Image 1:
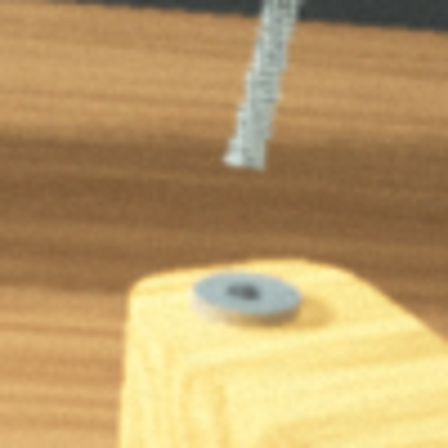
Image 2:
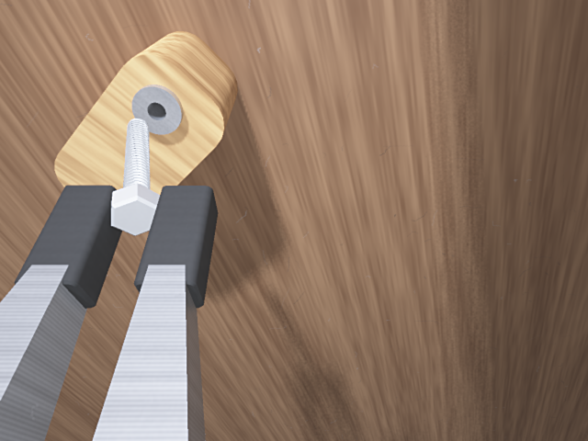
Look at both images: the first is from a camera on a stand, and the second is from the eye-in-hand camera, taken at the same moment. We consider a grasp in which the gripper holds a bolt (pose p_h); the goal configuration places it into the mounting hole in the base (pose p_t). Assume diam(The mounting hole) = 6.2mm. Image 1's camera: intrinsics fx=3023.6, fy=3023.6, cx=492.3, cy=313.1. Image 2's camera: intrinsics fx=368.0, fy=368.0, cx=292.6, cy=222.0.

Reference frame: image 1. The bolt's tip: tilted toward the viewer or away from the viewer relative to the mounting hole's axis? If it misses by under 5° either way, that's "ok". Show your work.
If it were straight, the bolt would be seen about 71° from end-on
It's seen about 85° from end-on
Its rear end leans 85 - 71 = 14° away from the viewer, so its tip points toward the viewer
Answer: toward
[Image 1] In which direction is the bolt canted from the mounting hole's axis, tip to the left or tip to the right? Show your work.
Tip at (244, 165)
20 mm back along its center line: (275, 33)
If it were straight, that would be at (255, 36)
The difference has a component of 19.9 px to the right
At about 6.87 px/mm, that's 19.9 / 6.87 = 2.9 mm
Its rear end leans asin(2.9 / 20) = 8° that way, so its tip points to the left
Answer: left
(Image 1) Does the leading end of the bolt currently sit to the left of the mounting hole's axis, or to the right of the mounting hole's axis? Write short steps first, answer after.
Tip at (244, 165), mounting hole at (246, 291)
Gap along the axis ≈ 19.6 mm
Pushed straight in, it lands at (234, 288)
Its miss has a component of 12.6 px to the left
Scale that way ≈ 6.69 px/mm
Offset = 12.6 / 6.69 = 1.9 mm
Answer: left
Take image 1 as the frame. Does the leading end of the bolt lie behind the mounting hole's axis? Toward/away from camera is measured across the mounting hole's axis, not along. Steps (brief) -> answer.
Image 1: tip at (244, 165), mounting hole at (246, 291)
Image 2: tip at (138, 127), mounting hole at (156, 111)
Let g be the gap along the axis, d the offset away from image 1's camera, and s the offset to the right in image 1
s ≈ -1.9 mm
In image 1 it looks 18.6 mm out along the axis: 0.93 g + 0.37 d = 18.6
In image 2 it looks 7.1 mm out along the axis: 0.45 g - 0.77 d + 0.45 s = 7.1
Solving: g = 19.6 mm, d = 1.1 mm
Answer: yes
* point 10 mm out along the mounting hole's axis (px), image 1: (252, 229)
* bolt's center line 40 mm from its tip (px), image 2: (136, 208)
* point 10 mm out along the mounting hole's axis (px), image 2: (147, 122)
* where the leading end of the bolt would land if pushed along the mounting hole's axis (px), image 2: (157, 105)
